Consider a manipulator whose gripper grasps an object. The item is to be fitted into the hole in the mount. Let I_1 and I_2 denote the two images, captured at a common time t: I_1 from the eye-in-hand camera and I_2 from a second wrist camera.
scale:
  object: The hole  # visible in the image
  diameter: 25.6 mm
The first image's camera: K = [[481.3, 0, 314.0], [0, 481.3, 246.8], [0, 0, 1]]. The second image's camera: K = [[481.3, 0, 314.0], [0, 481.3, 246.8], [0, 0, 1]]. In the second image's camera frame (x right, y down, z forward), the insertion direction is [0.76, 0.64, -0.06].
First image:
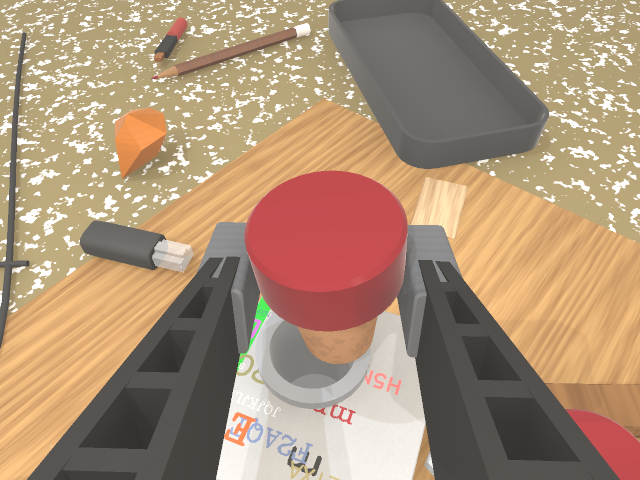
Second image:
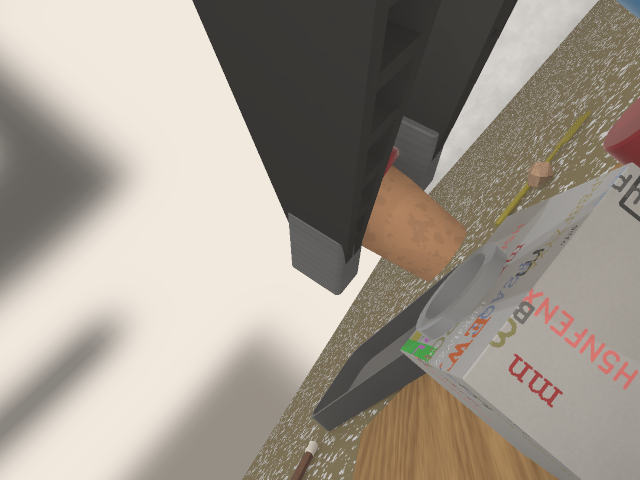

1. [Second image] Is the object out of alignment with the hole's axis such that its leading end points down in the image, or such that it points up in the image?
Up
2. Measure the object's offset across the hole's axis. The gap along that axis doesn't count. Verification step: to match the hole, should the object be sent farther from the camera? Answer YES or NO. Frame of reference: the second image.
NO
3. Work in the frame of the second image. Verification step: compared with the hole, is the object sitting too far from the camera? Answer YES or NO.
YES
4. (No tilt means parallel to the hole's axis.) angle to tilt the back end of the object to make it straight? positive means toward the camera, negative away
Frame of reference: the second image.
-3°
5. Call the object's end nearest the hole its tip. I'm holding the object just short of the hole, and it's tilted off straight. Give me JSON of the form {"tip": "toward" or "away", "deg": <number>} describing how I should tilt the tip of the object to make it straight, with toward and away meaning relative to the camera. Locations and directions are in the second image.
{"tip": "toward", "deg": 3}
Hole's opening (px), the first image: [312, 347]
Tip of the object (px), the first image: [338, 332]
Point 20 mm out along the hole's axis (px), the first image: [311, 310]
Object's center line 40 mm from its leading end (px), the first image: [326, 239]
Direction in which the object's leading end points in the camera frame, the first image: [0.10, 0.65, 0.76]
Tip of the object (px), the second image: [445, 254]
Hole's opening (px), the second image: [454, 286]
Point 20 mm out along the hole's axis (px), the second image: [401, 242]
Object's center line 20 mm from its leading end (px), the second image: [391, 216]
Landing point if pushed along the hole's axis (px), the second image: [464, 269]
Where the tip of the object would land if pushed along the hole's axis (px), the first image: [337, 344]
